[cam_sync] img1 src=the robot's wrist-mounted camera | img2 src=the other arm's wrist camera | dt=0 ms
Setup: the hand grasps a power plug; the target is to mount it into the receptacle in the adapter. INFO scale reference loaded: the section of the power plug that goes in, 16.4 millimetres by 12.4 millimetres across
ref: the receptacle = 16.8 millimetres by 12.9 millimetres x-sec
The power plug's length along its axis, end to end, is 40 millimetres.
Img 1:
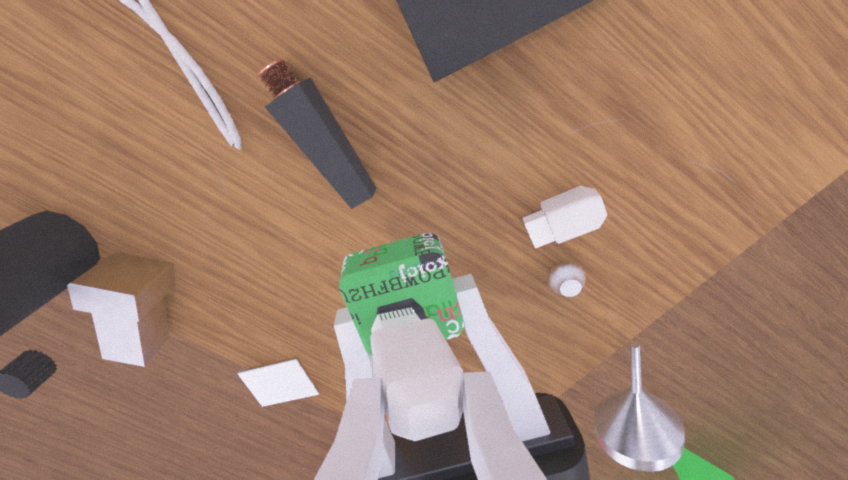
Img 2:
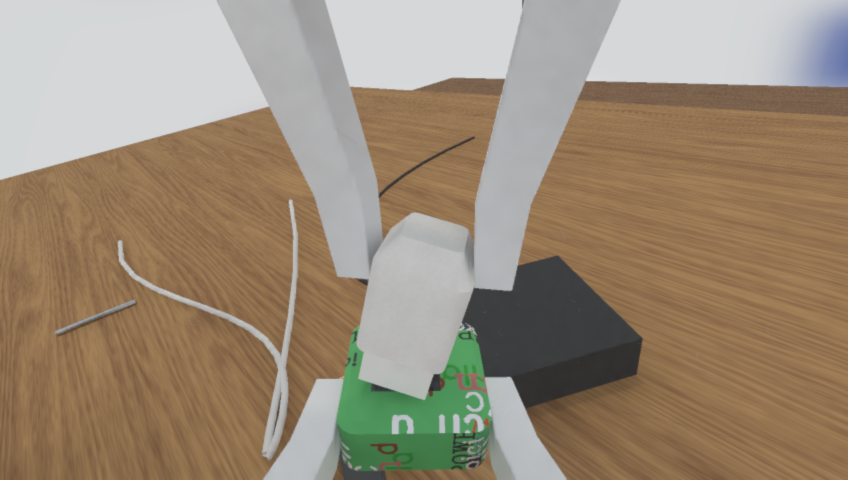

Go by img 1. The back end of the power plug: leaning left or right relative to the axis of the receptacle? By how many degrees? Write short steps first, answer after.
Tip at (395, 326)
30 mm back along its center line: (422, 389)
If it were straight, that would be at (399, 397)
The difference has a component of 22.9 px right
At about 3.74 px/mm, that's 22.9 / 3.74 = 6.1 mm
Its back end leans asin(6.1 / 30) = 12° that way, so its tip points left
So: 12° right

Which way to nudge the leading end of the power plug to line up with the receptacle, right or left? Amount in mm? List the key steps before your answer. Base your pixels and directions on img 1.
Tip at (395, 326), receptacle at (400, 317)
Gap along the axis ≈ 1.8 mm
Pushed straight in, it lands at (395, 323)
Its miss has a component of 4.9 px left
Scale that way ≈ 2.99 px/mm
Offset = 4.9 / 2.99 = 1.6 mm
So: 1.6 mm right

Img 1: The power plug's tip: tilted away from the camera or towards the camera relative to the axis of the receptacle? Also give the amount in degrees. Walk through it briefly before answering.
If it were straight, the power plug would be seen about 39° from end-on
It's seen about 37° from end-on
Its back end leans 39 - 37 = 2° towards the camera, so its tip points away from the camera
So: 2° away

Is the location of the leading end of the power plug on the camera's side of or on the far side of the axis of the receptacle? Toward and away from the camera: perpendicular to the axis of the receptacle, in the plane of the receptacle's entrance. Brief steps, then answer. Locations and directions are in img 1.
Img 1: tip at (395, 326), receptacle at (400, 317)
Img 2: tip at (397, 370), receptacle at (406, 370)
Let g be the gap along the axis, d the offset away from img 1's camera, and s the offset to the right in img 1
s ≈ -1.6 mm
In img 1 it looks 2.8 mm out along the axis: 0.61 g + 0.79 d + 0.01 s = 2.8
In img 2 it looks 0.0 mm out along the axis: 0.67 g - 0.72 d - 0.19 s = 0.0
Solving: g = 1.8 mm, d = 2.1 mm
So: Far side

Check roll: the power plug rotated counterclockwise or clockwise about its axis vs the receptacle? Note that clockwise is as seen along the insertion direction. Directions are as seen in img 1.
Clockwise

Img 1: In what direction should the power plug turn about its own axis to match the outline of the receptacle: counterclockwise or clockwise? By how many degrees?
13° counterclockwise
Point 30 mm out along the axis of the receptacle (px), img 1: (405, 386)
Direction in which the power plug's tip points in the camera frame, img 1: [-0.29, -0.38, 0.88]
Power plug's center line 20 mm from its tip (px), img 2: (414, 309)
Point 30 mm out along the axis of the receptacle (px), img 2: (404, 273)
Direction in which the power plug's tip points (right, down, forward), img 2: [-0.22, 0.85, 0.49]
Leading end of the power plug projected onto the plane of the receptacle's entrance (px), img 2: (397, 375)

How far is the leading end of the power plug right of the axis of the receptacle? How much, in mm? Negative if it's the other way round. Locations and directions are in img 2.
-2.2

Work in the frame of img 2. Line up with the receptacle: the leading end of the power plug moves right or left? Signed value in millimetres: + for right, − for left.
2.2
